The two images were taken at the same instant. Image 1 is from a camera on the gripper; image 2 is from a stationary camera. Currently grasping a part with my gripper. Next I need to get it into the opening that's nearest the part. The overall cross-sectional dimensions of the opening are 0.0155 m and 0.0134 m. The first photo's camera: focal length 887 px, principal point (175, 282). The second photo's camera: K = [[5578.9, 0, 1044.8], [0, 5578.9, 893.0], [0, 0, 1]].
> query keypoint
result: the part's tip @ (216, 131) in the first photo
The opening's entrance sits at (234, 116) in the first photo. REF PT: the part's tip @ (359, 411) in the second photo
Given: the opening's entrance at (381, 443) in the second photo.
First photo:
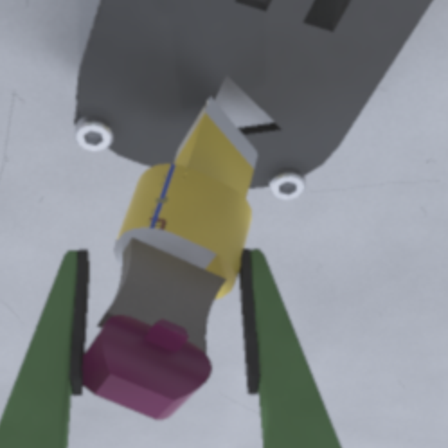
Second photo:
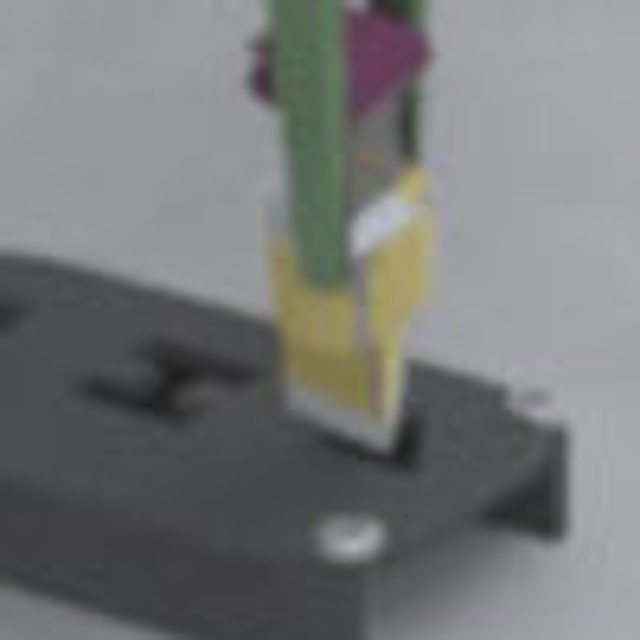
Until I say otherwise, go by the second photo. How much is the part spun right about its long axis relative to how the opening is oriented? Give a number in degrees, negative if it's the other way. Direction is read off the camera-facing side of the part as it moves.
-4
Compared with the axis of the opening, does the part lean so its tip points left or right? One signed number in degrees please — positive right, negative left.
1
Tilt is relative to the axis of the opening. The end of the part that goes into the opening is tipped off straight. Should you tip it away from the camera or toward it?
toward
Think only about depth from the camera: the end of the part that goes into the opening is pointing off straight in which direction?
Away from the camera
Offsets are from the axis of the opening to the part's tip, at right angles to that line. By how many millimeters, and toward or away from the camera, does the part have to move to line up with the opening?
3 mm away from the camera.
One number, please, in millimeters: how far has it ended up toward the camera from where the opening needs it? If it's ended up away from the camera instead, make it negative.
+3 mm
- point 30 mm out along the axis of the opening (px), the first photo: (239, 247)
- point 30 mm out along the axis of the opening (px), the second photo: (372, 197)
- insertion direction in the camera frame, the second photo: [-0.03, 0.85, 0.52]
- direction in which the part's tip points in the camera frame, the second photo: [-0.04, 0.71, 0.70]
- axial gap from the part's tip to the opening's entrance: 5 mm
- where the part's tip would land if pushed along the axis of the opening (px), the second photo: (361, 455)
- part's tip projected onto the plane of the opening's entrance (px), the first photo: (215, 110)
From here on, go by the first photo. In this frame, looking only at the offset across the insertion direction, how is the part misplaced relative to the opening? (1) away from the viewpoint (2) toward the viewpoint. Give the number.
2
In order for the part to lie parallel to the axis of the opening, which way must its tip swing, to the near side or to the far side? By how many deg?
far side, 2°
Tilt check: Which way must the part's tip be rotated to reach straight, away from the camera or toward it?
The tip must be rotated 2° away from the camera.
